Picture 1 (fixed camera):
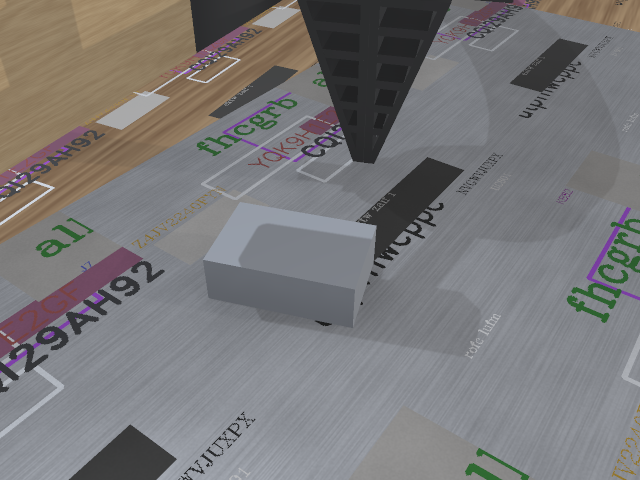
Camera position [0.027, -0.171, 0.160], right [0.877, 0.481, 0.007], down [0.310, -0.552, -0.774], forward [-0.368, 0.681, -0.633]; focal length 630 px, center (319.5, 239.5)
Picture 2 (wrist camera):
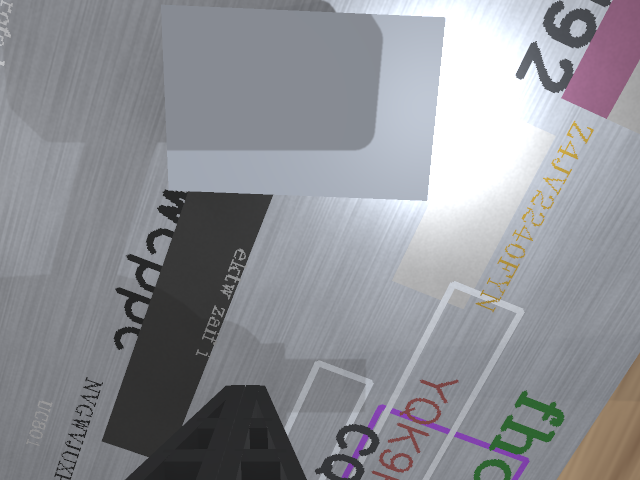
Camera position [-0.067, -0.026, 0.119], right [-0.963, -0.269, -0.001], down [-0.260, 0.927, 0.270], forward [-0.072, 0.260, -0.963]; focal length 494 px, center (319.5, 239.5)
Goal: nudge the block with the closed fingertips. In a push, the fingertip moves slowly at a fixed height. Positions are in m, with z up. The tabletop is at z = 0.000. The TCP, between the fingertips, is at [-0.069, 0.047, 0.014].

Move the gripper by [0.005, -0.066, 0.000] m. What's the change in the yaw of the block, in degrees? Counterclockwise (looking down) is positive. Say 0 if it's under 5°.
0
